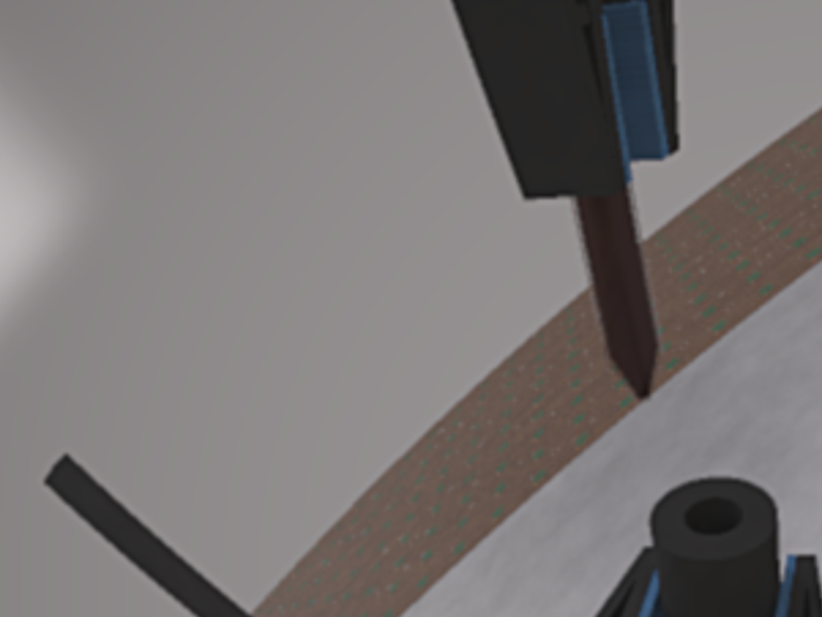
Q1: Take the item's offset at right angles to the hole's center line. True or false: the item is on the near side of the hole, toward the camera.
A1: False
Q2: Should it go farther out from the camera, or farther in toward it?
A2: Farther in toward the camera, 9.1 mm.
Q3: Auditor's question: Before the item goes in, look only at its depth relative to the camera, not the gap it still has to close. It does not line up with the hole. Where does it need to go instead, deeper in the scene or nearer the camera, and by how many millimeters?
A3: Nearer the camera, 9.1 mm
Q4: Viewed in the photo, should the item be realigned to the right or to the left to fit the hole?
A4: Right
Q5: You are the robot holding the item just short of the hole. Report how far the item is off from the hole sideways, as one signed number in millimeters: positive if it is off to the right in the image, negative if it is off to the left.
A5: -8.6 mm
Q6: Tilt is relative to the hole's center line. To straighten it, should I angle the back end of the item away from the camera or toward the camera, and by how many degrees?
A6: Toward the camera, 3 degrees
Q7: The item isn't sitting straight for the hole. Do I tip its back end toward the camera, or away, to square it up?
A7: Toward
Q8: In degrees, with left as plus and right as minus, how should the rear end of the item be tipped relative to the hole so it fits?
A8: -5°
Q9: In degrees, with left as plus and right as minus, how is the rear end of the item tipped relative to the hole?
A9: +5°
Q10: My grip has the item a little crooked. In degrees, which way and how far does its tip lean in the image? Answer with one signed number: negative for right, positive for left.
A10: -5°
